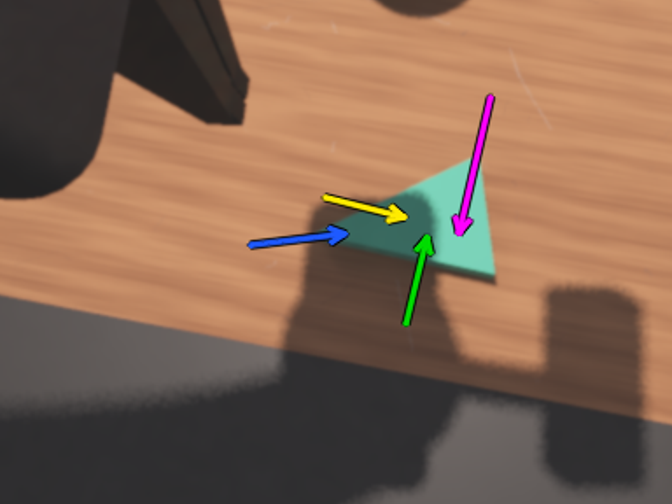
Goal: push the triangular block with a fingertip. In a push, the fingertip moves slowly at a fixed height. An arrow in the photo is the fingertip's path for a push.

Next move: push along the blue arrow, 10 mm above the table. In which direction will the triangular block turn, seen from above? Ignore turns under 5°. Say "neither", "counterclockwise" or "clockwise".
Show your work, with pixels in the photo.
The push goes from (251, 244) to (344, 233).
In the photo, it goes mostly right.
The center of mass is at (430, 223).
The push's line passes through the center of mass.
Pushing right, through the center of mass, slides it with almost no turn.
Answer: neither
